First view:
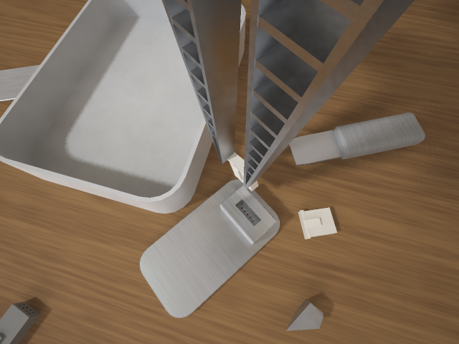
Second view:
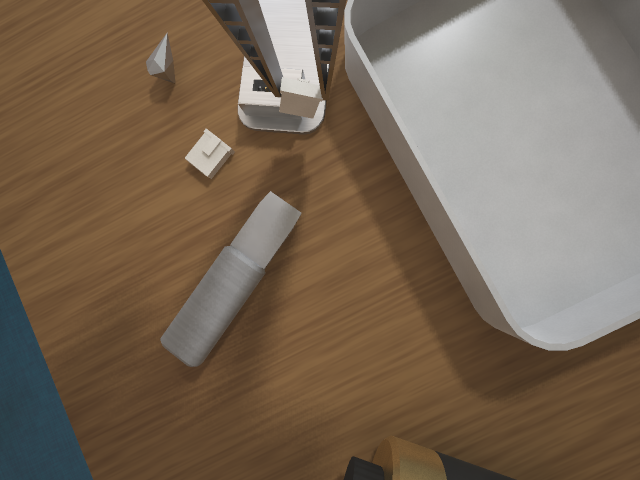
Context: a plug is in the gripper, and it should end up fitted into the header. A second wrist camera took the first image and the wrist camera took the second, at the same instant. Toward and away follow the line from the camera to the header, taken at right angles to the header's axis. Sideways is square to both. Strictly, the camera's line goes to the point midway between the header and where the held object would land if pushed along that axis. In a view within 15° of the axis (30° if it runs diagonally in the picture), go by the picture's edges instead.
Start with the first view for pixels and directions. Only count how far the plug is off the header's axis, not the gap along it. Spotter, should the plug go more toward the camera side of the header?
Yes
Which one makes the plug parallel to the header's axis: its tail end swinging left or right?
right
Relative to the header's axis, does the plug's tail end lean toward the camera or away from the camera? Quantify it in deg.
away, 8 degrees
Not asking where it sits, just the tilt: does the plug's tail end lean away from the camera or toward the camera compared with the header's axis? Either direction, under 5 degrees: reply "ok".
away
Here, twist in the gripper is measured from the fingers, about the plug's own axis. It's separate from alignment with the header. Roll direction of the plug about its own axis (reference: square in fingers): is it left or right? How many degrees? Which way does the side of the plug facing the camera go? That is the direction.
0 degrees
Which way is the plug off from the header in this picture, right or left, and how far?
Left, 4 mm
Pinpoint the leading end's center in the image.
(246, 180)
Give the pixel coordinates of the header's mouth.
(248, 212)
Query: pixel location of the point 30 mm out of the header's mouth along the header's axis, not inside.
(251, 199)
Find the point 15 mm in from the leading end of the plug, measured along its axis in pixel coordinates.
(241, 167)
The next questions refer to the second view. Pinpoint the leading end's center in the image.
(296, 110)
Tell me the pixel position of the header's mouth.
(270, 86)
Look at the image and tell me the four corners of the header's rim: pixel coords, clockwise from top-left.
(253, 79), (287, 81), (286, 93), (252, 90)
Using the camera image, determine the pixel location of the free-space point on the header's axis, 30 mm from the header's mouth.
(250, 43)
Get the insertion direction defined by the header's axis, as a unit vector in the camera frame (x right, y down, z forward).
[0.08, 0.06, 0.99]
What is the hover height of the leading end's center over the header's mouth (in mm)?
2 mm
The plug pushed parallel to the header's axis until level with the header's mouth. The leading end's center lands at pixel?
(297, 112)
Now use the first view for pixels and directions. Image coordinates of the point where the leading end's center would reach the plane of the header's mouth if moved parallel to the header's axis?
(246, 181)
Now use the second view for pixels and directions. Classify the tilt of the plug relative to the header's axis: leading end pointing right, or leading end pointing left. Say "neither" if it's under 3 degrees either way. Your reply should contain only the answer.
left
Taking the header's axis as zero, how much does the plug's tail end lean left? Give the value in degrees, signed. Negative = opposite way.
-15
